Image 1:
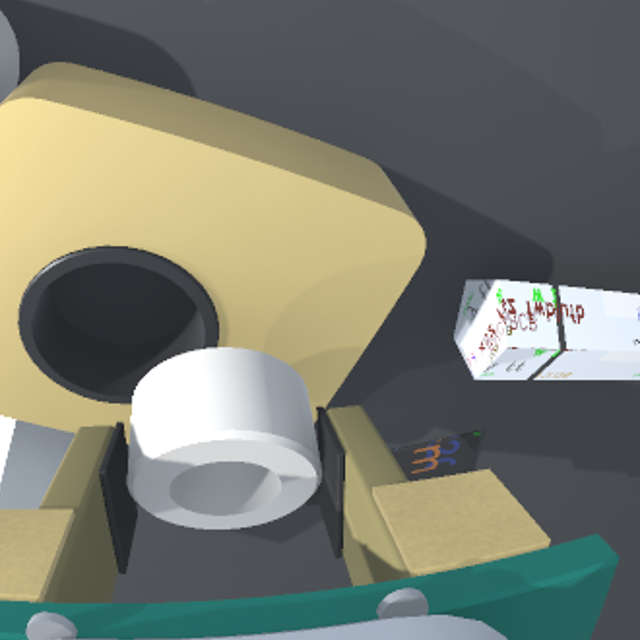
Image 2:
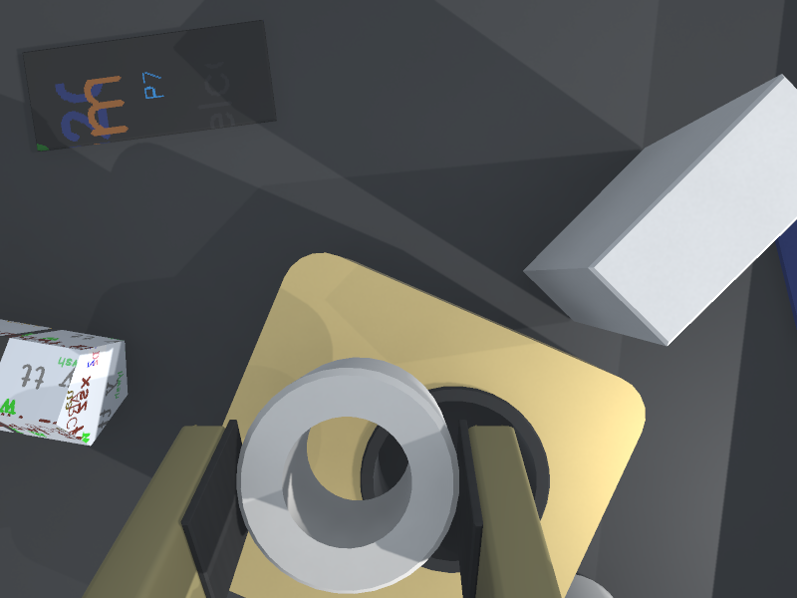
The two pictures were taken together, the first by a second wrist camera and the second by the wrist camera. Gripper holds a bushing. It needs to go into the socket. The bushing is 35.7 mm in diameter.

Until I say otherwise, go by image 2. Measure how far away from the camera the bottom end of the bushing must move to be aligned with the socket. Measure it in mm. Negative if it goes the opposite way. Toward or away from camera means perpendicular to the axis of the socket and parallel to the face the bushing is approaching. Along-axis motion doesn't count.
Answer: 12

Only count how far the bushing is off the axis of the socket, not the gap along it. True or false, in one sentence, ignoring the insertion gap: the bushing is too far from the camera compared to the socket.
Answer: False, it is not too far from the camera.

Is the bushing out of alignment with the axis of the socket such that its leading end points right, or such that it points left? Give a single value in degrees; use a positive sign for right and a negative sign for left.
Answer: 0

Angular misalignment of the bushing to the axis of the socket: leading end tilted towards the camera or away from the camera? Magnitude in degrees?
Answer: 4° away
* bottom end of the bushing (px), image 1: (220, 407)
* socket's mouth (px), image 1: (117, 336)
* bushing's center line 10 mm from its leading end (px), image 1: (223, 449)
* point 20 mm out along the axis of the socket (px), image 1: (107, 408)
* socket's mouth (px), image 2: (454, 481)
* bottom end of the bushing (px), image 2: (358, 447)
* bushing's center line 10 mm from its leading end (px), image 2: (353, 463)
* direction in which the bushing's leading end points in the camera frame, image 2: [0.01, 0.03, 1.00]
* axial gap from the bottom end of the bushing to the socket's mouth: 11 mm
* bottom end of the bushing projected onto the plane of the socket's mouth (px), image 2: (363, 429)
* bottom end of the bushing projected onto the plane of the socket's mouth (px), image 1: (218, 369)

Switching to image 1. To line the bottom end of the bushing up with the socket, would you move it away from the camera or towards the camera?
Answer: towards
